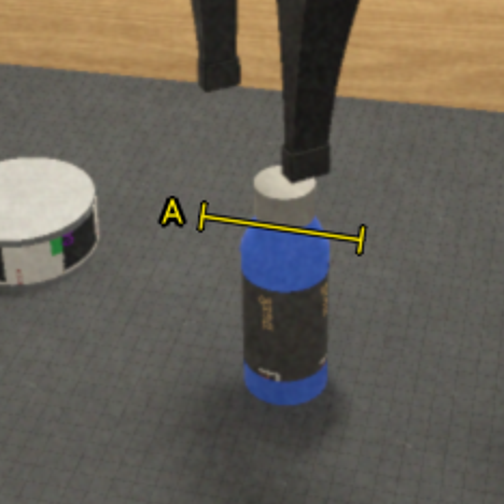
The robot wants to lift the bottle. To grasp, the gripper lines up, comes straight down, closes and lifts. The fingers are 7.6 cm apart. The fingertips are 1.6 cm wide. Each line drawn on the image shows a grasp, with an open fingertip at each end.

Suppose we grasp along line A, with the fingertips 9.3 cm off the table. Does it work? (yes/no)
yes
